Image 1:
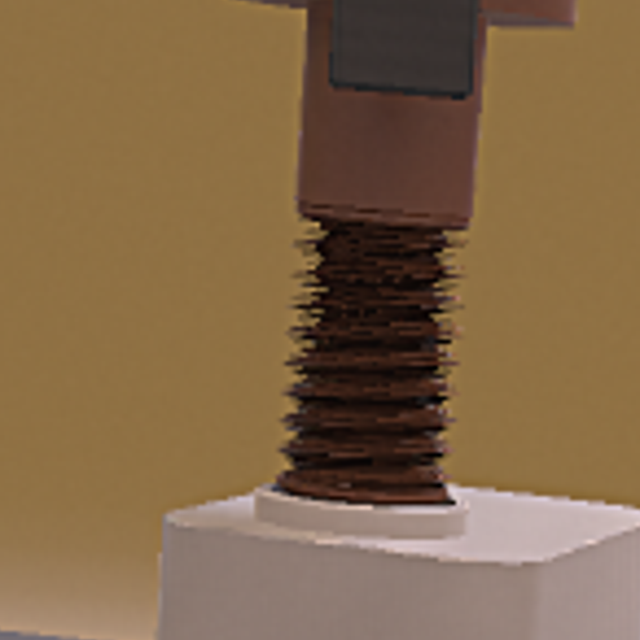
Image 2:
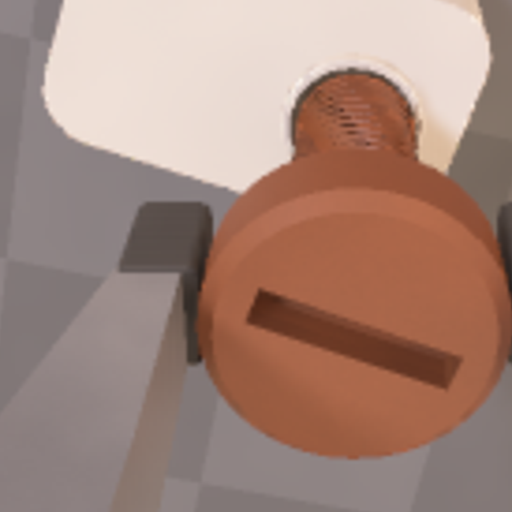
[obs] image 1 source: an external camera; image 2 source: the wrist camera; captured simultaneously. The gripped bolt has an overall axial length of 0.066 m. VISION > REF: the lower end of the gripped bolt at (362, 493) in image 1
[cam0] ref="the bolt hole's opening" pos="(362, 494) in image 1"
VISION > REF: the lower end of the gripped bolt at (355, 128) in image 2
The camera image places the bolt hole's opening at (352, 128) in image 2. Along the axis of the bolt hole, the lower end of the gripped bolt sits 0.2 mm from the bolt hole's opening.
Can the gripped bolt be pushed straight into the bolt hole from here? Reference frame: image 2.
Yes. It's lined up and straight, so guide it straight in.
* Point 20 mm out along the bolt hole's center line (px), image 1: (375, 313)
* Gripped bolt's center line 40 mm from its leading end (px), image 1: (389, 125)
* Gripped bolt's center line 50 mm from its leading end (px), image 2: (355, 276)
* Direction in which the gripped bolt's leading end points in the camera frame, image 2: [0.00, -0.46, 0.89]
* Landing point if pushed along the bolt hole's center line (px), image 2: (355, 128)
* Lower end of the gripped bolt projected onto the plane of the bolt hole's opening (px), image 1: (362, 495)
